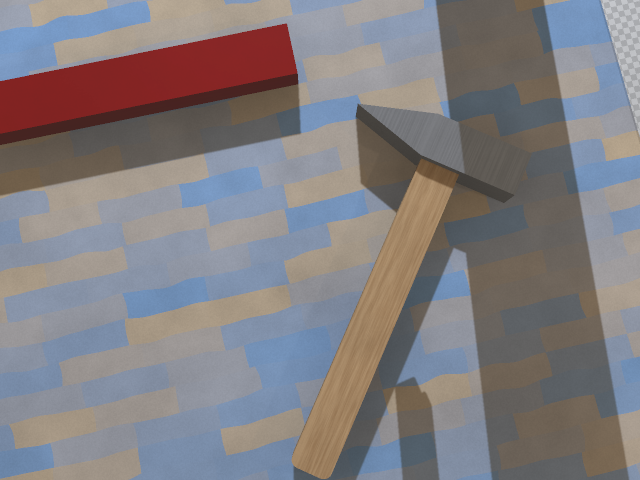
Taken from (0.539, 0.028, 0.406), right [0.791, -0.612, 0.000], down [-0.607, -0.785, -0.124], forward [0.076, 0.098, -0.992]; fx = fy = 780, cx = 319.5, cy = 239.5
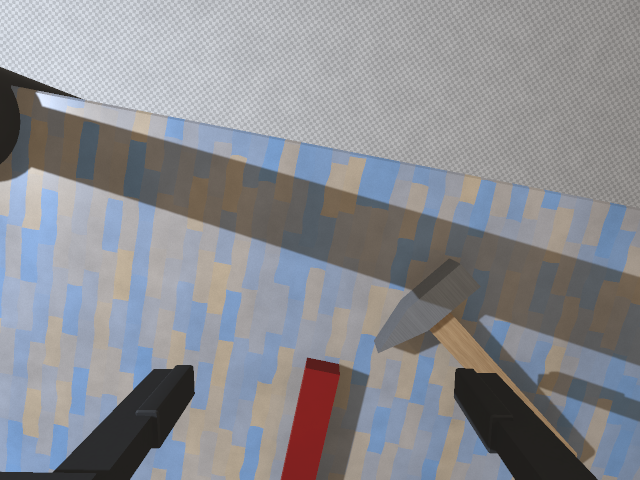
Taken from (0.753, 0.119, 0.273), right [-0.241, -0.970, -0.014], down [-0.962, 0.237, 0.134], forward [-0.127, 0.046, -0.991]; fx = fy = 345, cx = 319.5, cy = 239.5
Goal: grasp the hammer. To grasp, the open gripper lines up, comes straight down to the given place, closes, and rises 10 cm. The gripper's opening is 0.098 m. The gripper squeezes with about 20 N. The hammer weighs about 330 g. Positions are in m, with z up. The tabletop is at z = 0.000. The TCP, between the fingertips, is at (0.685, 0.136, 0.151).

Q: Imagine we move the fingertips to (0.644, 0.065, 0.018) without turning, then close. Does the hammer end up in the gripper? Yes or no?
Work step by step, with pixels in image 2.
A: Open fingertips: (362, 314) and (491, 316)
Their height above the table: 0.018 m
Way in: clear.
The fingers overlap it by 0.006 m from their tips.
Width at the pads: 0.039 m
Once gripped, the pads press on it about 10° from head-on.
Weight: about 330 g
Center of mass: (436, 311), 0.014 m horizontally from the middle of where it's gripped
The pads can hold that.
Answer: Yes

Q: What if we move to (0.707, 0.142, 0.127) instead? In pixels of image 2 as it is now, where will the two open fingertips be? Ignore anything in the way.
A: (187, 306) and (409, 308)

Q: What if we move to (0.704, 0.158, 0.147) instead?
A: (130, 340) and (384, 343)

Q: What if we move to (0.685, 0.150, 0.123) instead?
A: (189, 354) and (402, 356)

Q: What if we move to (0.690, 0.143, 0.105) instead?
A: (213, 324) and (405, 326)
